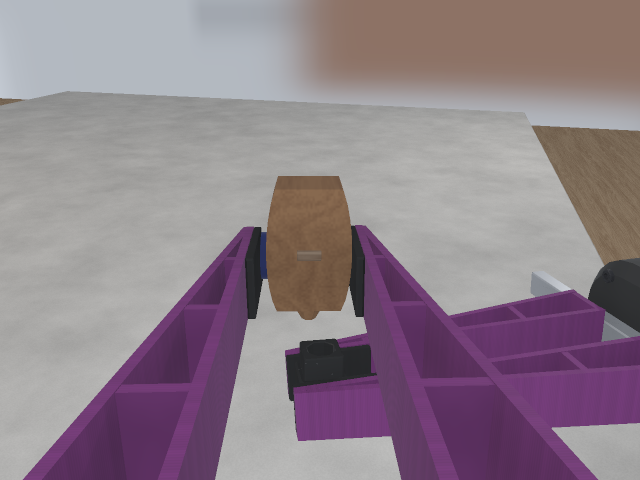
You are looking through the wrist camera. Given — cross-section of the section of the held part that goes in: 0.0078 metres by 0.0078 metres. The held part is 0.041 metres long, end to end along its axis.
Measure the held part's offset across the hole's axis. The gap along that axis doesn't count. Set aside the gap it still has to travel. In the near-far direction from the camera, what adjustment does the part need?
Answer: Move it nearer the camera.
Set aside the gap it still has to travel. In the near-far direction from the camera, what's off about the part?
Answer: It's too far from the camera.
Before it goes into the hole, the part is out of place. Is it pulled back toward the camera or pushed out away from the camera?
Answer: Pushed out
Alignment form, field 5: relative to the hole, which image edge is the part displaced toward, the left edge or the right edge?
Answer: Left edge
